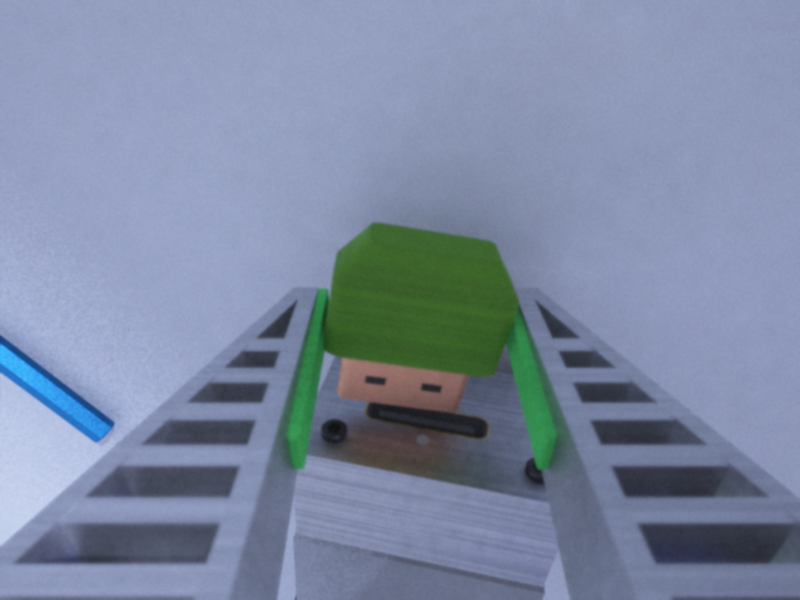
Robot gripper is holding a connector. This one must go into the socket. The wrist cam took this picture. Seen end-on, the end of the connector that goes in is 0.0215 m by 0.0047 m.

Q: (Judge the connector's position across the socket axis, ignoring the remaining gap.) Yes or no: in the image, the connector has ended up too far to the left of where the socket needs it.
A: Yes
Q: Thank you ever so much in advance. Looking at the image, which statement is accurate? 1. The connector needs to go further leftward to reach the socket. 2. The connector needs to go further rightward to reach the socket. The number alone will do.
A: 2
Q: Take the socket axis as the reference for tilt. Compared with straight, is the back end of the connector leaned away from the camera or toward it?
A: Away from the camera
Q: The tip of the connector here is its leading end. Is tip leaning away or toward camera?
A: toward
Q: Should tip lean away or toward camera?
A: away
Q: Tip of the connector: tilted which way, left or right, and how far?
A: 6° to the left
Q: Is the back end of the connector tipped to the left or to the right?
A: right
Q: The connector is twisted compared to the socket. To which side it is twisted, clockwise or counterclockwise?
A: Counterclockwise
